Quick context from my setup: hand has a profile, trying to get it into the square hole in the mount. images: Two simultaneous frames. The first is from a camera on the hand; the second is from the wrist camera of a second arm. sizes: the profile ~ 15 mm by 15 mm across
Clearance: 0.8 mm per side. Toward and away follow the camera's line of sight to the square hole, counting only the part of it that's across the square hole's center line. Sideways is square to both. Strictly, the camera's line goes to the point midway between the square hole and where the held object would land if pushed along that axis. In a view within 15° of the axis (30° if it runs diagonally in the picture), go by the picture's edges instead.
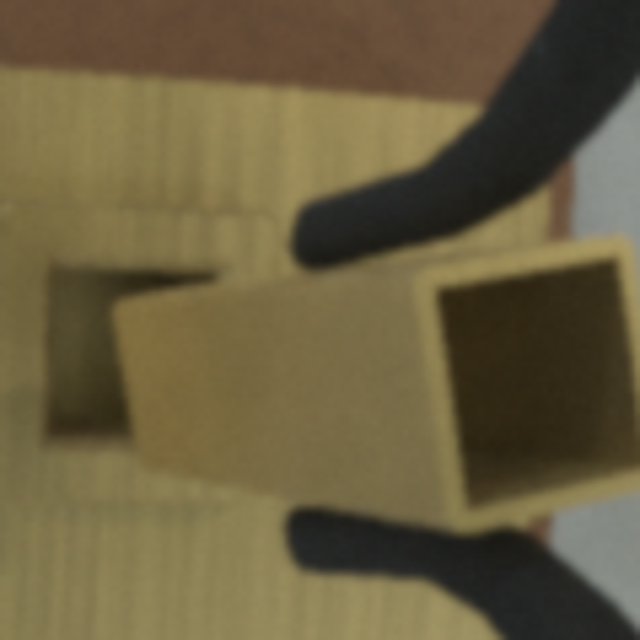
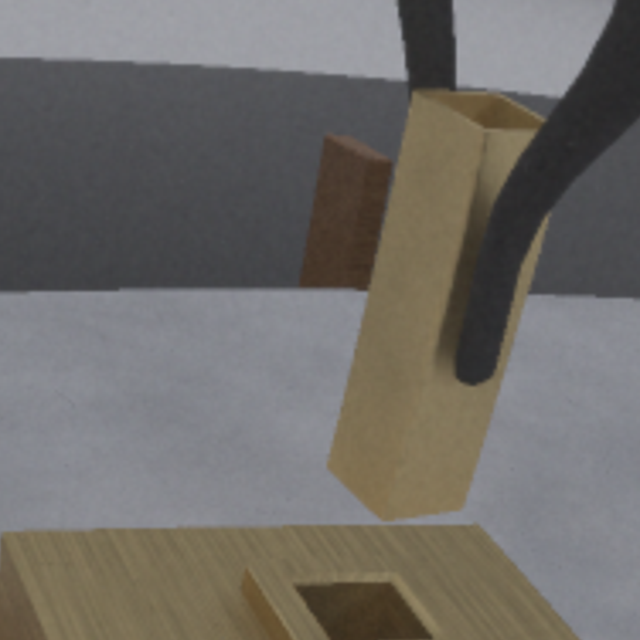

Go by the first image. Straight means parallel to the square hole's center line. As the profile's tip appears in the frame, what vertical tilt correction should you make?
Tip tilted up
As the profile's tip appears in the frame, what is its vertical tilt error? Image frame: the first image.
Tip tilted down
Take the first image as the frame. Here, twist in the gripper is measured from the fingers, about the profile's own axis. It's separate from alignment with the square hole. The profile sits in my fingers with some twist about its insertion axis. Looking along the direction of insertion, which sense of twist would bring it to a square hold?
Clockwise
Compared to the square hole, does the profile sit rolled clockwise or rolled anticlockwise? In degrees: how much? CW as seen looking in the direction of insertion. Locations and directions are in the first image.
11° anticlockwise
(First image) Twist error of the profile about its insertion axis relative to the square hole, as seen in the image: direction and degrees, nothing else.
counterclockwise 11°
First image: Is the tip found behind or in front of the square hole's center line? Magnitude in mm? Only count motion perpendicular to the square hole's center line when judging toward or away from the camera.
0.0 mm
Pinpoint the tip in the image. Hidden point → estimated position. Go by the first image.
(207, 373)
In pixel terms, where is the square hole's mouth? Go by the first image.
(137, 355)
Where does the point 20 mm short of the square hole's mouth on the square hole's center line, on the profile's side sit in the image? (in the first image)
(207, 373)
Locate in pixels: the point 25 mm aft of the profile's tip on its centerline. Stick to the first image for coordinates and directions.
(326, 375)
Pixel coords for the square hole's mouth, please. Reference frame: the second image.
(365, 606)
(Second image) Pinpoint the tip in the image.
(395, 486)
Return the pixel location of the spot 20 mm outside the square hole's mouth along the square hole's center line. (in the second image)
(395, 486)
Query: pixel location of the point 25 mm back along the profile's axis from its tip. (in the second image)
(437, 329)
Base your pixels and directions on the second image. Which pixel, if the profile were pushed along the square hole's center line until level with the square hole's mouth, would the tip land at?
(365, 606)
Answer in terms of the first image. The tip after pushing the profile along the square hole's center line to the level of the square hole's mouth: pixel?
(138, 354)
